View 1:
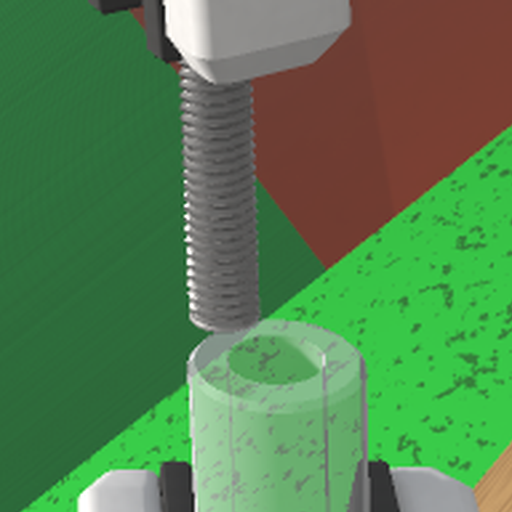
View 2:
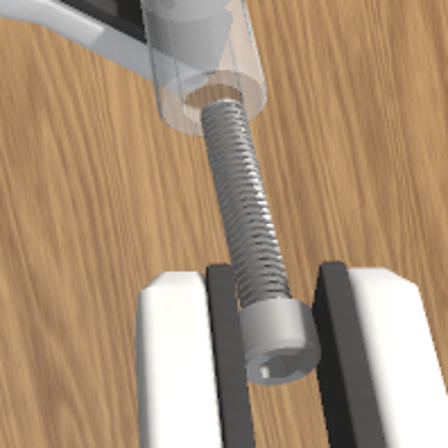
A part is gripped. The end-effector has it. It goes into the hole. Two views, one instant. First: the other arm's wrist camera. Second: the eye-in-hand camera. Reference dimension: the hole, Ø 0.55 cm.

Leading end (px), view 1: (224, 317)
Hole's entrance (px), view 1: (276, 358)
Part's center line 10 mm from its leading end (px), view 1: (218, 146)
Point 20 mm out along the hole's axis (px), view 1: (264, 20)
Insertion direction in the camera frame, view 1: [0.06, 0.97, 0.22]
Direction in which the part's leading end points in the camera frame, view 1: [0.06, 0.98, 0.19]
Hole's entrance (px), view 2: (213, 104)
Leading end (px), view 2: (221, 112)
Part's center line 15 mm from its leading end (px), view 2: (259, 274)
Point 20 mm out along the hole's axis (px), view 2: (255, 316)
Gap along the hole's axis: 3.3 mm
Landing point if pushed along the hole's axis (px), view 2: (215, 81)
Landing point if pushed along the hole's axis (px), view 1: (227, 371)
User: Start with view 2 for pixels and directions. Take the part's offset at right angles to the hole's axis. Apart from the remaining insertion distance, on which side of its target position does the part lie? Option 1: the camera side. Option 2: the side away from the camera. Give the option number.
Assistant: 1
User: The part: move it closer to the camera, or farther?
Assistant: Farther
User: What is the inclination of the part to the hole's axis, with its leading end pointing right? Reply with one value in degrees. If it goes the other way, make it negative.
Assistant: -1
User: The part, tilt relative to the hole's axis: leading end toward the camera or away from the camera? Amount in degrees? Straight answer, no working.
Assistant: Toward, 1°
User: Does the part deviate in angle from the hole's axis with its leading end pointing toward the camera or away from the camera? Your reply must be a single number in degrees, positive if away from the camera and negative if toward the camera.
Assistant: -1
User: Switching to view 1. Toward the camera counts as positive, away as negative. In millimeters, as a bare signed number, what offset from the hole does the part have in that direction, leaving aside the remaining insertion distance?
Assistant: 1.4
